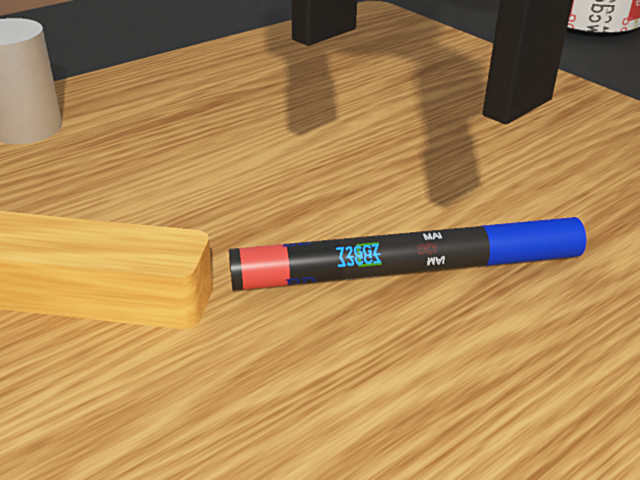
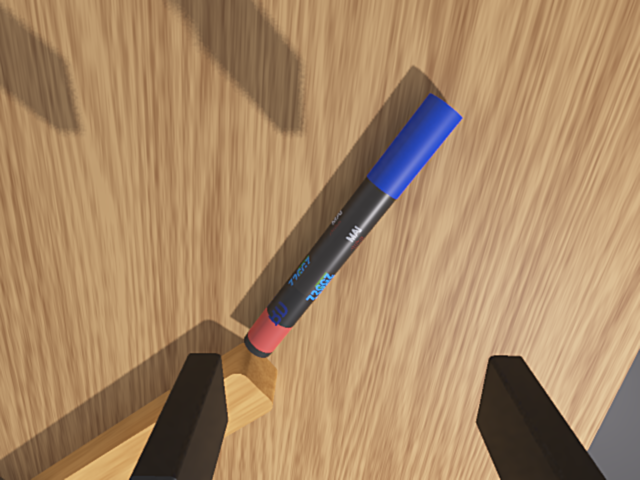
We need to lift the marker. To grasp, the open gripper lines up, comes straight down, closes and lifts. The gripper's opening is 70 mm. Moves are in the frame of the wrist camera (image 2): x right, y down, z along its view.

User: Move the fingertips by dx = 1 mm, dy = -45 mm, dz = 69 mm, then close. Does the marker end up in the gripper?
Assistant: Yes

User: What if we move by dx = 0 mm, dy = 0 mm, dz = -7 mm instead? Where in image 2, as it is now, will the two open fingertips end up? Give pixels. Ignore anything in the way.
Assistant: (219, 398) and (491, 400)

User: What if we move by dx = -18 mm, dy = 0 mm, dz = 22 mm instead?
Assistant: (185, 363) and (398, 365)
